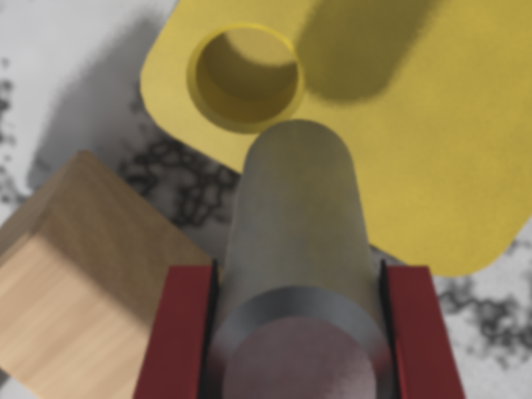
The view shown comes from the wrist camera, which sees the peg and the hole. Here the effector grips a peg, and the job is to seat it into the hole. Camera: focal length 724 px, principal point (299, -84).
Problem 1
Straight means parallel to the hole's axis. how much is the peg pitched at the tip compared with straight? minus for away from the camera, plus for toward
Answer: -10°
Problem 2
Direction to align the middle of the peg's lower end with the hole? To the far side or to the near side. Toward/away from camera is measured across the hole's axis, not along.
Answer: Near side
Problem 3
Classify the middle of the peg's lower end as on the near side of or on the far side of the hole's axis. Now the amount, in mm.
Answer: Far side, 8.8 mm
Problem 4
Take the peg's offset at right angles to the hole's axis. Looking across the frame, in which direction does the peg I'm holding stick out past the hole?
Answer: To the right.
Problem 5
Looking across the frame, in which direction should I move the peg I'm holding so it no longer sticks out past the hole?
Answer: To the left.
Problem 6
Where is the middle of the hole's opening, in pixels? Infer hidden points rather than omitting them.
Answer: (246, 79)
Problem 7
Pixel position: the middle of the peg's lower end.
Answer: (298, 169)
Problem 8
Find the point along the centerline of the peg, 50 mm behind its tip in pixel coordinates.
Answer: (299, 359)
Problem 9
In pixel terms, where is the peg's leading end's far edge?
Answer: (292, 211)
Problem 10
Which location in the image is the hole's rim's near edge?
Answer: (252, 30)
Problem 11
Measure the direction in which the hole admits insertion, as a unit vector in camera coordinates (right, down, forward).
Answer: [0.04, -0.22, 0.97]
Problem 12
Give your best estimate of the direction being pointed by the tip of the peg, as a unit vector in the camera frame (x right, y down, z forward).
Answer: [0.00, -0.06, 1.00]
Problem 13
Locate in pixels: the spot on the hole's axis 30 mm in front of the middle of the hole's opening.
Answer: (224, 167)
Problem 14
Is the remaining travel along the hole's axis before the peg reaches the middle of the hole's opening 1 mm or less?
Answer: No
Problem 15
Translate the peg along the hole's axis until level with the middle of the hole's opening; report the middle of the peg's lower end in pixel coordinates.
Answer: (301, 129)
